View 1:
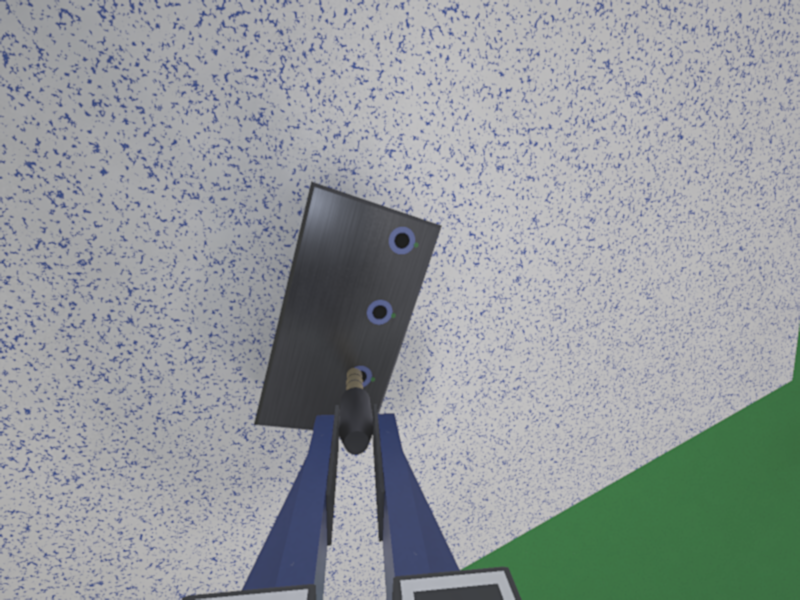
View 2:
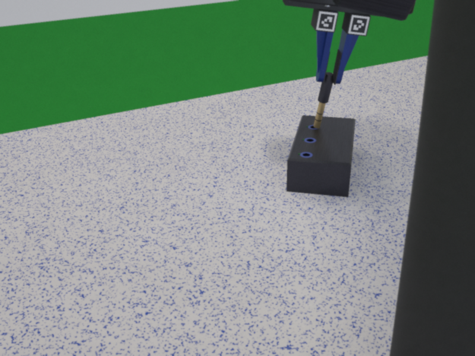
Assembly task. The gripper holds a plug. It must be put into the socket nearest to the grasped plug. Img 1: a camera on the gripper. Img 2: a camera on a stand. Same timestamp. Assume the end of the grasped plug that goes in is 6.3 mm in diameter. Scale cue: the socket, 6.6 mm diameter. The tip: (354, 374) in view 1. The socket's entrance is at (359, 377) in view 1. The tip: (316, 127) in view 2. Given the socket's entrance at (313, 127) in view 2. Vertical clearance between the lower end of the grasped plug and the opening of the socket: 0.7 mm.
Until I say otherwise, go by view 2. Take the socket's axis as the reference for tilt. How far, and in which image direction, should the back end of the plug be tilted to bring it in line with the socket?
9° to the left

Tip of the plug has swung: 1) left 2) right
1

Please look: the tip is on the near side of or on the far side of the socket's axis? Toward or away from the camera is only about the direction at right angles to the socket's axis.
Near side

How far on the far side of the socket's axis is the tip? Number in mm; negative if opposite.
-1.4

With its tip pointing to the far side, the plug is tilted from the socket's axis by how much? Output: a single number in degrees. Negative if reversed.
11

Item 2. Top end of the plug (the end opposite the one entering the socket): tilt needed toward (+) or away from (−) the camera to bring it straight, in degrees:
-11°
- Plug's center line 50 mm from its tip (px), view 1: (356, 428)
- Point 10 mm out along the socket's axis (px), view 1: (363, 389)
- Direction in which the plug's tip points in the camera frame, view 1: [-0.13, -0.10, 0.99]
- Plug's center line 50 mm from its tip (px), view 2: (327, 81)
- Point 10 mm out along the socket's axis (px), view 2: (314, 117)
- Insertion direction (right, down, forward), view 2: [0.02, 0.88, 0.47]
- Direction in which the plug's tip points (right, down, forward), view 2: [-0.11, 0.76, 0.64]
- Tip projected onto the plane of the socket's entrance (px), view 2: (316, 127)
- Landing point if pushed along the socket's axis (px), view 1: (354, 373)

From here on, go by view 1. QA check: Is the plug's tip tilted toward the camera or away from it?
The tip is tilted 13° away from the camera.

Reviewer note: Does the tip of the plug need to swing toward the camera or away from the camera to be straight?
The tip needs to swing 13° toward the camera.

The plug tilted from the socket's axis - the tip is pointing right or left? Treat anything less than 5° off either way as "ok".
ok

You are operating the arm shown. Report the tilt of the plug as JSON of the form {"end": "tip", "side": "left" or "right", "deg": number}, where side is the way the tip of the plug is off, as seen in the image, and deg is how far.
{"end": "tip", "side": "right", "deg": 4}
